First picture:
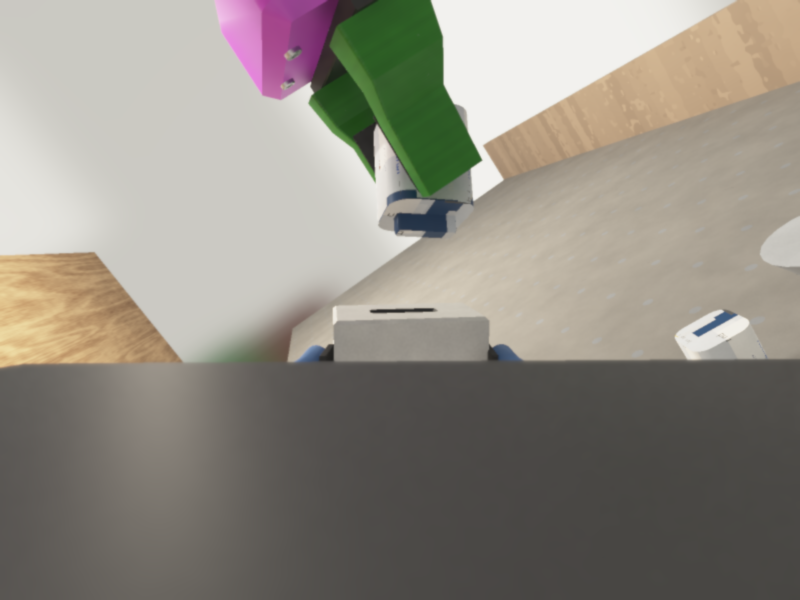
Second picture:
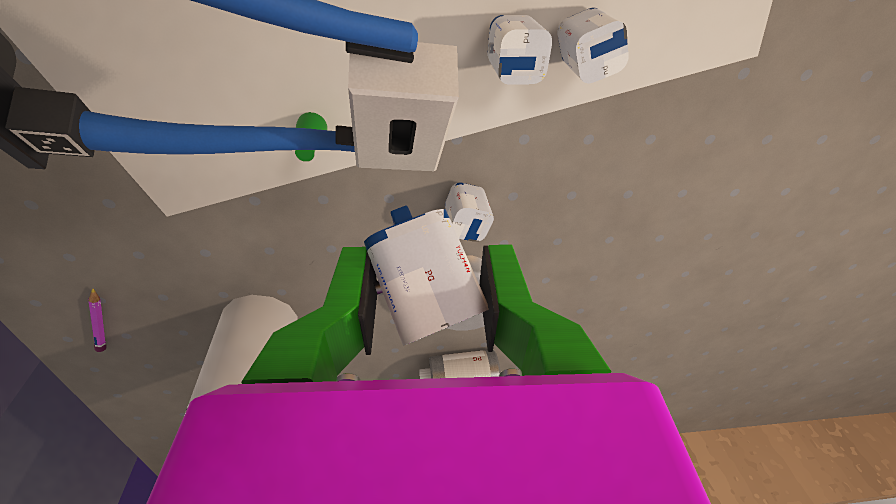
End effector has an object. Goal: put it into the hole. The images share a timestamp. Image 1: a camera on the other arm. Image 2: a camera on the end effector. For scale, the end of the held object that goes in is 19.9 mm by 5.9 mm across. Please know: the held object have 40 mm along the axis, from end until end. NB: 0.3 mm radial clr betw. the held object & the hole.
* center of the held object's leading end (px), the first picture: (425, 234)
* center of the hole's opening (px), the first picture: (403, 310)
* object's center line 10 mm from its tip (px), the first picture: (423, 205)
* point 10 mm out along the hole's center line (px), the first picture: (403, 280)
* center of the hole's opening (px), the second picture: (401, 138)
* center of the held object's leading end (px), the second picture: (400, 216)
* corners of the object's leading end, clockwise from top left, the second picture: (390, 211), (407, 204), (409, 221), (394, 227)
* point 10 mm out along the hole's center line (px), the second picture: (401, 166)
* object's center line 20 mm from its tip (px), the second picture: (422, 271)
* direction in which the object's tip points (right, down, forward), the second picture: [-0.39, -0.91, 0.17]
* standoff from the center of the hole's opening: 24.9 mm
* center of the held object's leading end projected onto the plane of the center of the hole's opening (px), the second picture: (400, 149)
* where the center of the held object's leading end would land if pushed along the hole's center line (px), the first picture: (425, 309)
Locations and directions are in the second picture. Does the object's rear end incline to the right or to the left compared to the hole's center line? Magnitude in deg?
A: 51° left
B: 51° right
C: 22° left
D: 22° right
D
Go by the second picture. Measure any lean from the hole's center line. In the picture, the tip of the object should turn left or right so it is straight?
right
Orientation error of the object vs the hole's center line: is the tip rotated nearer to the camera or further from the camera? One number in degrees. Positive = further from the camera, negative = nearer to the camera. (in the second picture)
-2
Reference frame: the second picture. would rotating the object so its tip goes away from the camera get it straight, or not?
yes
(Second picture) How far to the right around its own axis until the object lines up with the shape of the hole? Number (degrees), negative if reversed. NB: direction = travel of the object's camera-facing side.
7
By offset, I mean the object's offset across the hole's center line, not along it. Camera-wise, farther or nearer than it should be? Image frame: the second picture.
Farther
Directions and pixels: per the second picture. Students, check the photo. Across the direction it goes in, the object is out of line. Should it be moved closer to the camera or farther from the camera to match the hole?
Closer
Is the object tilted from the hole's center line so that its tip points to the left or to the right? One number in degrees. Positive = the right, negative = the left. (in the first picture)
3
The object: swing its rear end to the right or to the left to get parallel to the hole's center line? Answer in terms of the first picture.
right
